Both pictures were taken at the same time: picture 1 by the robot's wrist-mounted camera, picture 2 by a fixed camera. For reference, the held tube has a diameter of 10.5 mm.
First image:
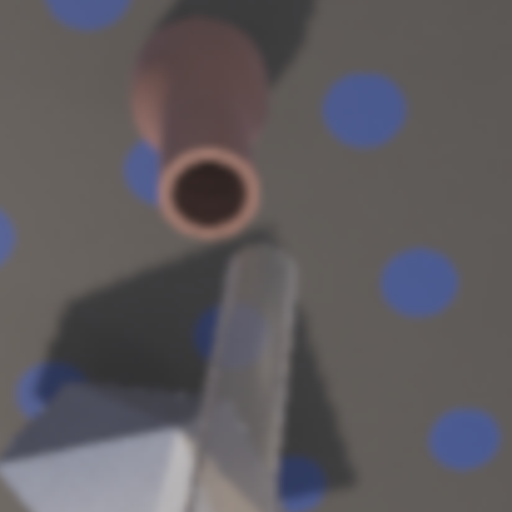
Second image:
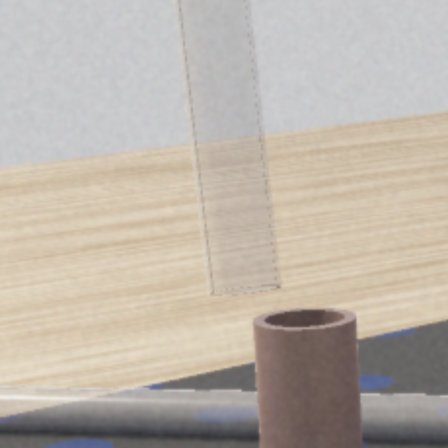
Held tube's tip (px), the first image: (262, 274)
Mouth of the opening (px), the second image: (304, 318)
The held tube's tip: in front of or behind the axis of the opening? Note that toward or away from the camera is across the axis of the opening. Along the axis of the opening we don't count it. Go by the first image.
Behind
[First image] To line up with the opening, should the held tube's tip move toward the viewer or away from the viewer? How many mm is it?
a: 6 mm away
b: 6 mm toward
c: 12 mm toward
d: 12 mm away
c
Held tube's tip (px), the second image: (245, 290)
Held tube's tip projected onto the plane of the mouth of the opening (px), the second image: (248, 337)
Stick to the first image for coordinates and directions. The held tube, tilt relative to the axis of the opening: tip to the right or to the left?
Right
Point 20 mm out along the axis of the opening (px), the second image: (297, 183)
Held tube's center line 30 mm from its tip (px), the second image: (220, 77)
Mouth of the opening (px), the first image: (209, 194)
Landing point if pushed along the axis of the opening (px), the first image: (260, 257)
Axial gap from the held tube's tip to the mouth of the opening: 7 mm
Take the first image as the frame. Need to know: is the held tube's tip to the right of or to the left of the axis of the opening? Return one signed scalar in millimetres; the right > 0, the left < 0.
7
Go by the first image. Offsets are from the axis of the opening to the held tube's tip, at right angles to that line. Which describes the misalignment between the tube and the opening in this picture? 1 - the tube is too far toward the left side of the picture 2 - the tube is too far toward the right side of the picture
2
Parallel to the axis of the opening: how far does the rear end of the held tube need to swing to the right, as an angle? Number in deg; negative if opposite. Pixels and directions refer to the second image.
3
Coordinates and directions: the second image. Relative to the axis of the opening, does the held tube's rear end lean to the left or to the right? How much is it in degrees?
Left, 3 degrees
